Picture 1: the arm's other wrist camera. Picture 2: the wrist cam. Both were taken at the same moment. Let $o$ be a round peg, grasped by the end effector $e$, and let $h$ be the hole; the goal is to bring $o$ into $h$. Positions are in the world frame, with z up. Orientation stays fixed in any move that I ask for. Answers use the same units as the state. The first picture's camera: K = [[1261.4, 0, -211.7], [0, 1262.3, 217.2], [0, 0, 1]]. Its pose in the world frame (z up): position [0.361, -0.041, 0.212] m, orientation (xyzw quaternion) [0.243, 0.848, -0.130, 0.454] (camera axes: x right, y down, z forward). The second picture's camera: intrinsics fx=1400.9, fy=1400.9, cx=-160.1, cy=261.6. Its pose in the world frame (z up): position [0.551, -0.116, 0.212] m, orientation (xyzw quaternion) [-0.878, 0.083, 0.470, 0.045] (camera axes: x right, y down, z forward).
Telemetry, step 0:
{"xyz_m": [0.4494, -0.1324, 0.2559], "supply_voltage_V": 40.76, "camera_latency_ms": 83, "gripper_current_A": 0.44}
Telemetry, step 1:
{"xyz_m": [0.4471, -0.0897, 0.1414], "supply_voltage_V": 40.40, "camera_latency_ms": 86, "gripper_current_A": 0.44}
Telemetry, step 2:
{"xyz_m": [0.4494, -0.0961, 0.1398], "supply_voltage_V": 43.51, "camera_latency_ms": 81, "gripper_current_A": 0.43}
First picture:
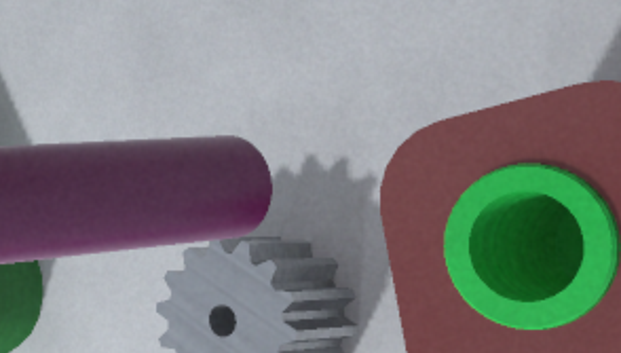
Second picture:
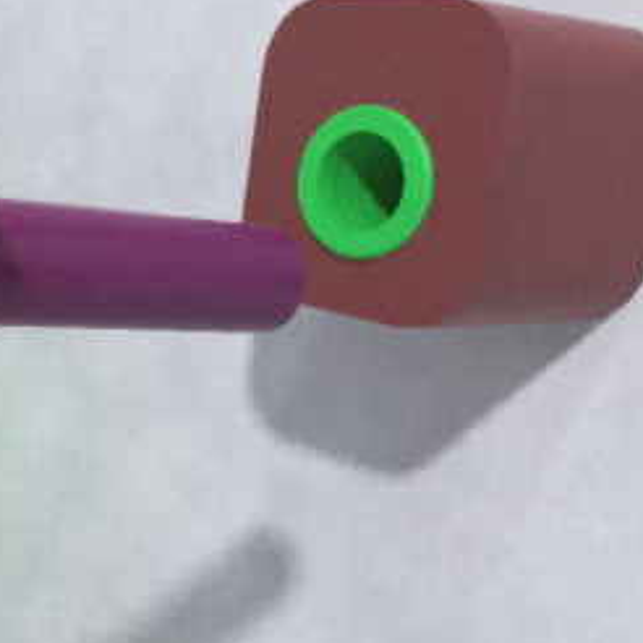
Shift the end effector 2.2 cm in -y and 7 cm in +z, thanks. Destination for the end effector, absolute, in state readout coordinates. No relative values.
[0.4494, -0.1181, 0.2098]
